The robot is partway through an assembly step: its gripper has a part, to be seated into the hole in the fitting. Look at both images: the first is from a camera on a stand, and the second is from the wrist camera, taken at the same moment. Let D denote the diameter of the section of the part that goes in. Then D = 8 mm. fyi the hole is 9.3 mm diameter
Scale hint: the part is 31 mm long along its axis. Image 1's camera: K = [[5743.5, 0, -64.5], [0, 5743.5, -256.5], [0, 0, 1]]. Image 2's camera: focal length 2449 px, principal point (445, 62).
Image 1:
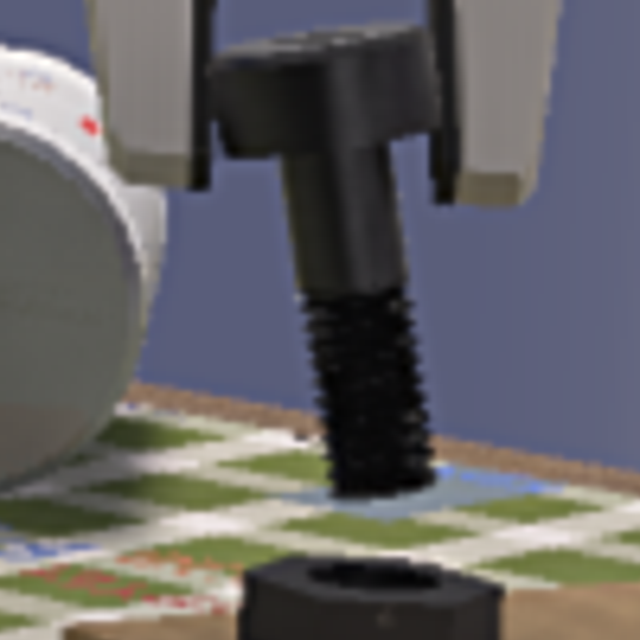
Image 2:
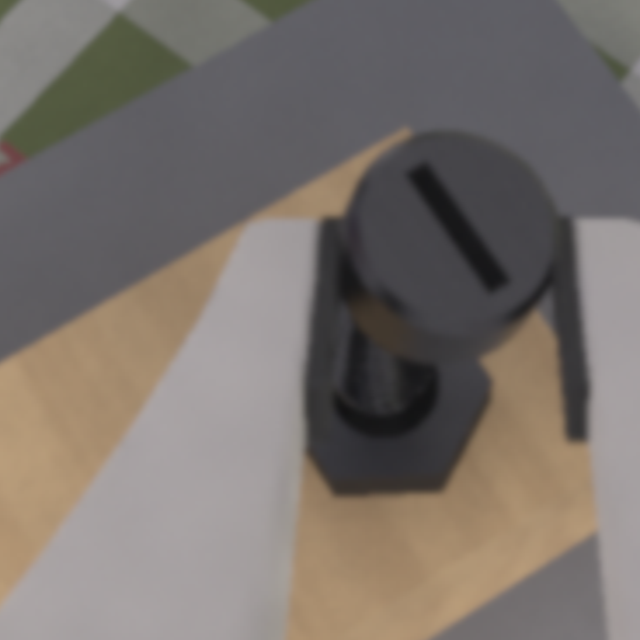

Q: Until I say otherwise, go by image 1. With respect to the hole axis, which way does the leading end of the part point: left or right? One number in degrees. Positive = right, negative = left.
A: +12
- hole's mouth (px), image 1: (372, 578)
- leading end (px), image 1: (383, 490)
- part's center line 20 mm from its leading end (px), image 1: (341, 198)
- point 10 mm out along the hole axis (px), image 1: (381, 431)
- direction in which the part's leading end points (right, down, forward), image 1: [0.15, 0.99, 0.03]
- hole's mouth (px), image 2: (383, 384)
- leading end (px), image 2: (376, 367)
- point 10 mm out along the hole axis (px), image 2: (381, 341)
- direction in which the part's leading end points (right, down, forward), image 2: [-0.20, 0.42, 0.88]
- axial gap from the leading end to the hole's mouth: 5.9 mm
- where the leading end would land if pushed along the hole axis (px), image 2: (378, 392)
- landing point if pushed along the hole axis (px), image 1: (378, 576)
